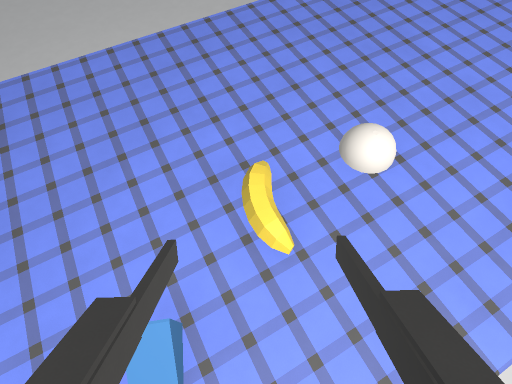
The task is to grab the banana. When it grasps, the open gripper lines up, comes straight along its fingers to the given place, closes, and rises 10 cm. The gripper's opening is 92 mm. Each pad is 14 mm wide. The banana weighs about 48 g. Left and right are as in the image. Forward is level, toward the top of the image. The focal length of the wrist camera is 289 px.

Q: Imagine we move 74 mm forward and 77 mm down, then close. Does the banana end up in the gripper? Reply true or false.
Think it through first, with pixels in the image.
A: Open fingertips: [208, 199] and [306, 196]
Their height above the table: 31 mm
Way in: clear.
The fingers overlap it by 2 mm from their tips.
They meet a corner or a slope.
That's too steep for friction to hold.
Answer: false
